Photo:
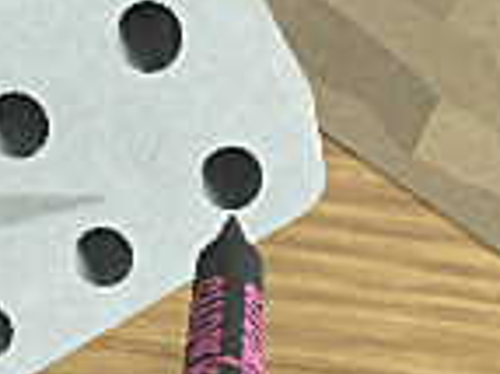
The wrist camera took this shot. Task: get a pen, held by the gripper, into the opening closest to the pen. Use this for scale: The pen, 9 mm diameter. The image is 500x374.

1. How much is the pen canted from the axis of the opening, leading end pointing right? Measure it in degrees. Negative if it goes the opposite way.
1
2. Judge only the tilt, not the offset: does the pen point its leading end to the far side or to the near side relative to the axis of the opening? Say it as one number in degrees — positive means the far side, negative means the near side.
0
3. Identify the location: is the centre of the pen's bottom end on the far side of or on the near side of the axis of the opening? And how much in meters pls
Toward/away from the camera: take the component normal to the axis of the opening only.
Far side, 0.001 m
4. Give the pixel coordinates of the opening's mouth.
(231, 178)
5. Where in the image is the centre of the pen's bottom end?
(232, 217)
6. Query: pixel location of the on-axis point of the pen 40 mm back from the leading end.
(225, 329)
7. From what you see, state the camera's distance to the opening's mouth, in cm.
23.2 cm
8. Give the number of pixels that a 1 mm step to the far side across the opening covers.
6.8
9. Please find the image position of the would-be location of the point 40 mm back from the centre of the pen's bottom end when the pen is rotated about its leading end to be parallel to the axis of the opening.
(233, 329)
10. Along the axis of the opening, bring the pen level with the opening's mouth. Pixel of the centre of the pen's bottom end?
(232, 183)
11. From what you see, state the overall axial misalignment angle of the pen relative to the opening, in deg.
1°
